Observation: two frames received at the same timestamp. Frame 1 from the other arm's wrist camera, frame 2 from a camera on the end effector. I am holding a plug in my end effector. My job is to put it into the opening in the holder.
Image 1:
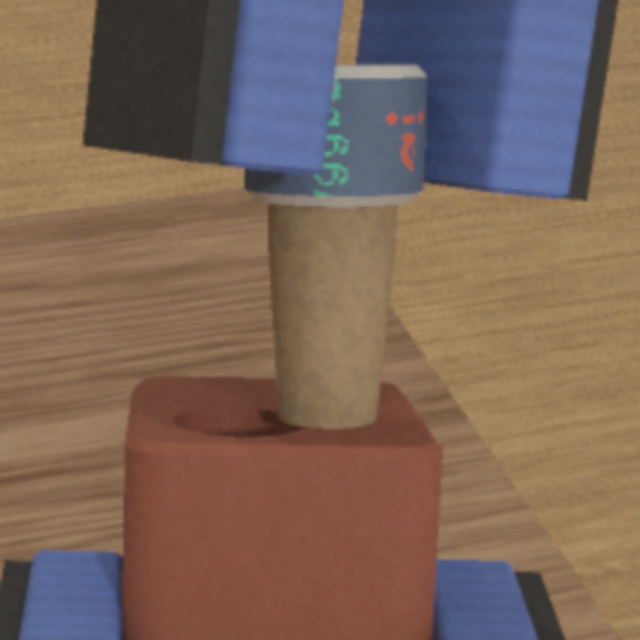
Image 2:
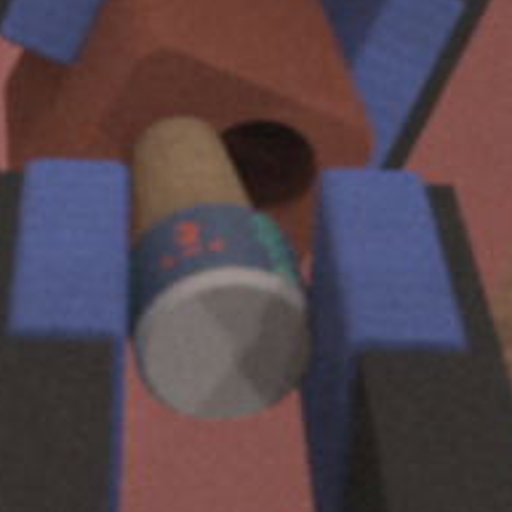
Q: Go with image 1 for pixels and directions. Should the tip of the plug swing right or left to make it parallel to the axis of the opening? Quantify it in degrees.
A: left, 1 degree
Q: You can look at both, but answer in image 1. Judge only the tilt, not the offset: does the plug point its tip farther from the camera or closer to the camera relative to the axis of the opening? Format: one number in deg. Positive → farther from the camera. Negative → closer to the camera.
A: 1
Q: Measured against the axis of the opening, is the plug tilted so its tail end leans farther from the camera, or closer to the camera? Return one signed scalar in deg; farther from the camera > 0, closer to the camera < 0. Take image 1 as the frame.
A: -1
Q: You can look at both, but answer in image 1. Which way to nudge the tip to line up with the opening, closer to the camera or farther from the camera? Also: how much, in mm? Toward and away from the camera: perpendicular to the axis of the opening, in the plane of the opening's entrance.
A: closer, 2.3 mm
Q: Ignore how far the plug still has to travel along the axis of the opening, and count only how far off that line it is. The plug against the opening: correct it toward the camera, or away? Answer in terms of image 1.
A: toward the camera
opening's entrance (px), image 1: (239,421)
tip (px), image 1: (327,417)
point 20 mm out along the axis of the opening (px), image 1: (245,213)
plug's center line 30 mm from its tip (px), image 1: (335,103)
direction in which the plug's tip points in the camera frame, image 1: [0.00, 0.97, 0.22]
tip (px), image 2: (177,156)
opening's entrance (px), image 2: (256,171)
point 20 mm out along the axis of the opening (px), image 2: (288,281)
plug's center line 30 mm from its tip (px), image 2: (221,329)
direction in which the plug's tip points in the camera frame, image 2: [-0.09, -0.46, 0.88]
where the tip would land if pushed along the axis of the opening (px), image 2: (177,155)
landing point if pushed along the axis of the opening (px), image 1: (327,420)
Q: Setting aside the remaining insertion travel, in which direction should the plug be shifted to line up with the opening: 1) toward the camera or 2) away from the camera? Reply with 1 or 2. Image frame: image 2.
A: 2
